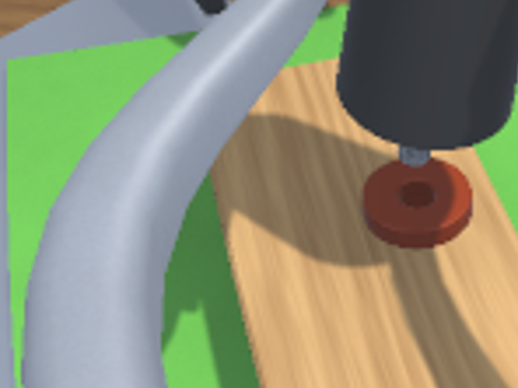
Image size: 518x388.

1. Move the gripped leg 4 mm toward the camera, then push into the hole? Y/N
No. That move goes the wrong way. Swing the gripped leg's top 10° left, pivoting on its tip. Move the gripped leg 4 mm away from the camera. Then slide it straight in.
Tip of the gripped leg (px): [413, 155]
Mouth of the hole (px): [416, 192]
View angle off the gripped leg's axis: 47°

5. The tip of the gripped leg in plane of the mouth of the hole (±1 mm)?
No
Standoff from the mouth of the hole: 14 mm
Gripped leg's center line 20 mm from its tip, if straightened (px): [408, 70]
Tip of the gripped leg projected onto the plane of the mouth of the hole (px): [417, 208]
